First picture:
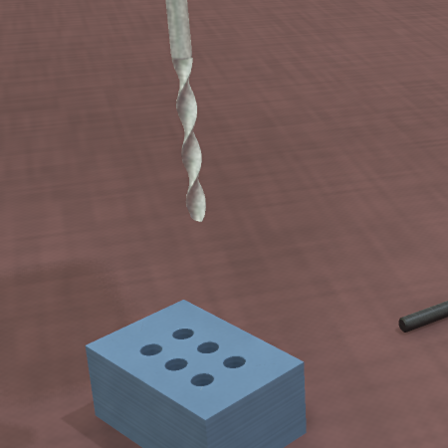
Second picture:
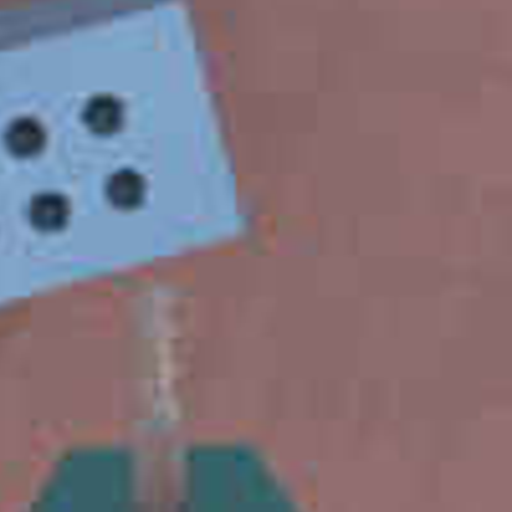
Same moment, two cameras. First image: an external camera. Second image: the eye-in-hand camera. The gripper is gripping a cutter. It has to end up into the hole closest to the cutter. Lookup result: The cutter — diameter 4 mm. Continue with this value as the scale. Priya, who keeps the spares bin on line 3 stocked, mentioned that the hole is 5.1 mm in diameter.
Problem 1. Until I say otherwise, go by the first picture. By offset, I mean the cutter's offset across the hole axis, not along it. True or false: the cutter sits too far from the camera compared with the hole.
True
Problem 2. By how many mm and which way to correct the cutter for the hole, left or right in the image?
1.9 mm left
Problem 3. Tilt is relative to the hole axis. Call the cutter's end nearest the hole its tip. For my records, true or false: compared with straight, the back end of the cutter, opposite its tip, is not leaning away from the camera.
False
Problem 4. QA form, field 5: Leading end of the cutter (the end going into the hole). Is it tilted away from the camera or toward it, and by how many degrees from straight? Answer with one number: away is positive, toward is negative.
-5°
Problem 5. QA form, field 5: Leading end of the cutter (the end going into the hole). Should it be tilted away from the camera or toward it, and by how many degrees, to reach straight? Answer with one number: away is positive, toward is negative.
5°
